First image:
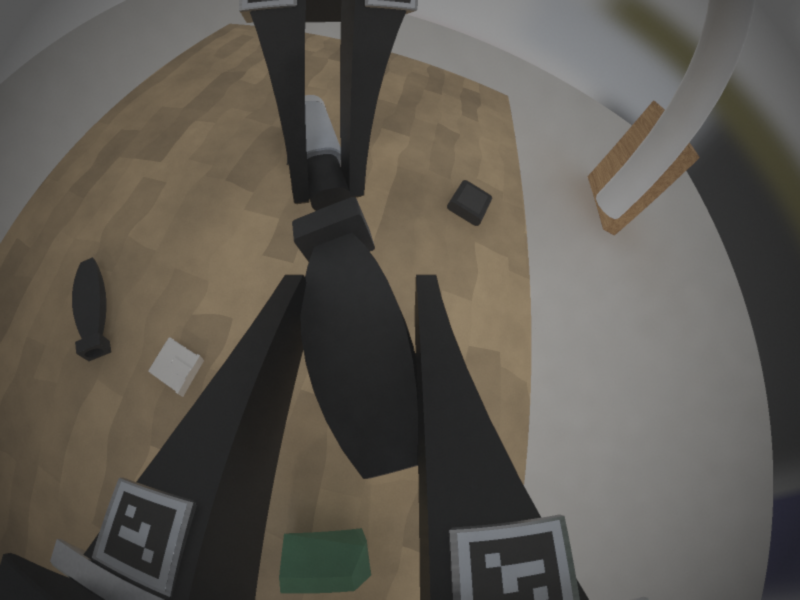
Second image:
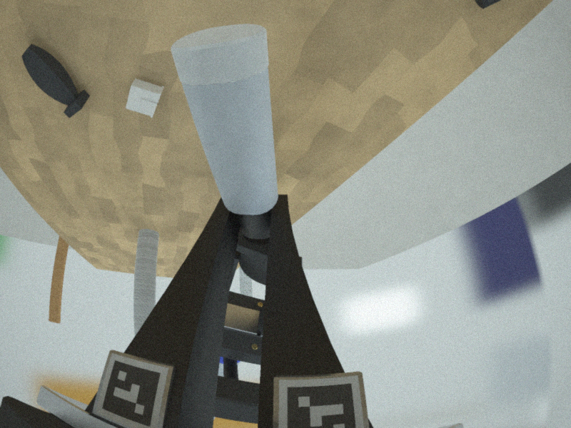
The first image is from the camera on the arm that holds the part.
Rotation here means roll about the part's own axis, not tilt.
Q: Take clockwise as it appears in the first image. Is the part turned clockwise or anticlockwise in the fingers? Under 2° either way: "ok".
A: anticlockwise

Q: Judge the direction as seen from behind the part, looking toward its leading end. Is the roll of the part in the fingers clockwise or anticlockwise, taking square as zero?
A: anticlockwise
